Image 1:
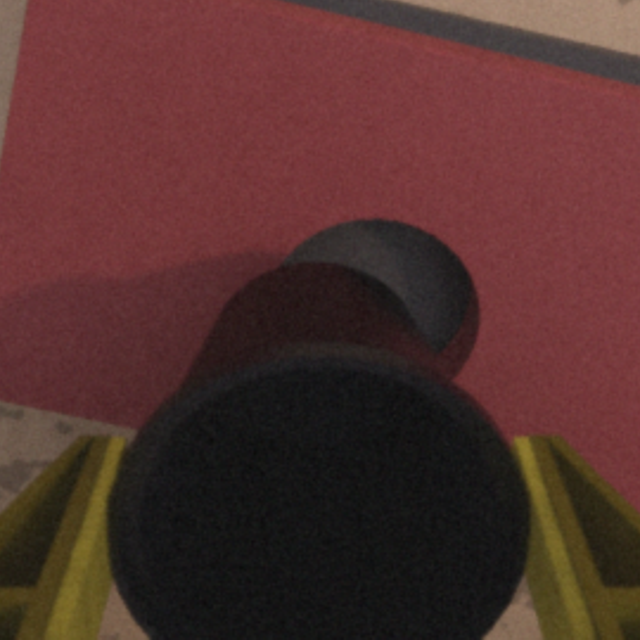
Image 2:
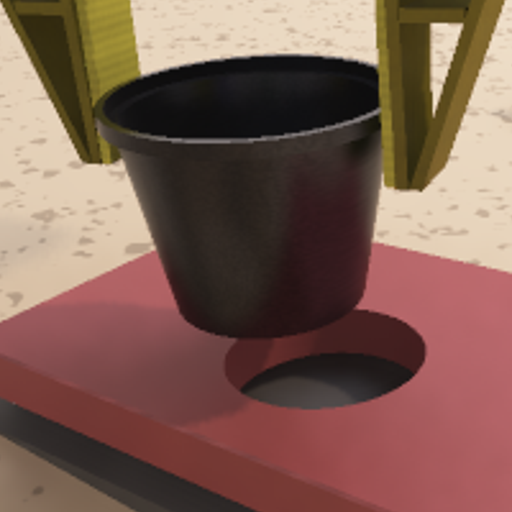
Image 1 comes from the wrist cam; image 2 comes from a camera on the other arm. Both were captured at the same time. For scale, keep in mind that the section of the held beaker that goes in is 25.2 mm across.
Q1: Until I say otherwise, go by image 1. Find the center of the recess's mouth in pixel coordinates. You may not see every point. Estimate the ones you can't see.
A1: [371, 318]
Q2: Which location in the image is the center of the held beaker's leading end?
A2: [314, 358]
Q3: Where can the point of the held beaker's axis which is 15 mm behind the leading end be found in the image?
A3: [317, 444]
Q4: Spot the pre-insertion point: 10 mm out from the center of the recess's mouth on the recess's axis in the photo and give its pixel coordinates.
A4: [376, 363]
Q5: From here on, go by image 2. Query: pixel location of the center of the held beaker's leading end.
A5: [272, 291]
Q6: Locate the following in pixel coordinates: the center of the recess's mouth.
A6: [325, 353]
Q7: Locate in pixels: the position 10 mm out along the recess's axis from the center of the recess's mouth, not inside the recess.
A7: [320, 287]
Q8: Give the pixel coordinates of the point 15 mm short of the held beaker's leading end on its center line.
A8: [261, 187]
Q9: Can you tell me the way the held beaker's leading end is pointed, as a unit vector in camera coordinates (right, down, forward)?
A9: [0.04, 0.91, 0.41]
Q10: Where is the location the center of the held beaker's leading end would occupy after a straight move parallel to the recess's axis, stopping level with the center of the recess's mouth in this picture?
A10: [277, 347]
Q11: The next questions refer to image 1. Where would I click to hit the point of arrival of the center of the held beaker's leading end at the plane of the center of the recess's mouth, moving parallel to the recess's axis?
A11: [315, 320]
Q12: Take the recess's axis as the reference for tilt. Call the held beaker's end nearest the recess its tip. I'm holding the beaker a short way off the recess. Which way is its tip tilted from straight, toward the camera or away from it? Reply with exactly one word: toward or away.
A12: toward
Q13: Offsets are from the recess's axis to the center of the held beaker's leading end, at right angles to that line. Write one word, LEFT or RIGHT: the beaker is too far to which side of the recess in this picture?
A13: LEFT
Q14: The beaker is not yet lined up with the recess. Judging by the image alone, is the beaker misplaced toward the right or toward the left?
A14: Toward the left
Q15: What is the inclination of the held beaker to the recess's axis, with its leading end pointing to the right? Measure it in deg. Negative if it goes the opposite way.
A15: -1
